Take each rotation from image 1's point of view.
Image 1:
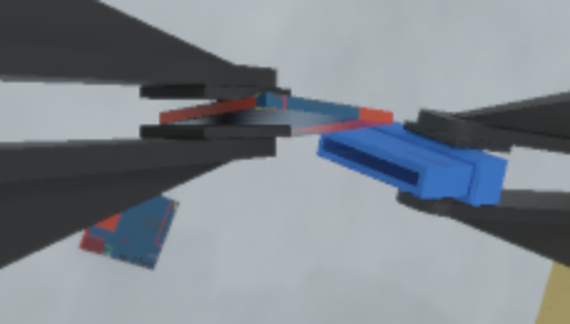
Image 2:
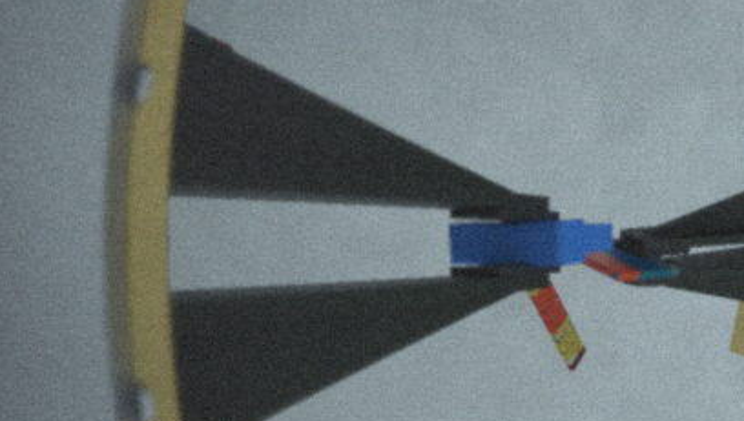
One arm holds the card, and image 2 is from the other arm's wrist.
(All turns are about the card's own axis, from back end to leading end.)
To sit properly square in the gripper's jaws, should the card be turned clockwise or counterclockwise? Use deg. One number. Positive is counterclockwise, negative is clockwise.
-7
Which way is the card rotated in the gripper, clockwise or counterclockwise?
Counterclockwise
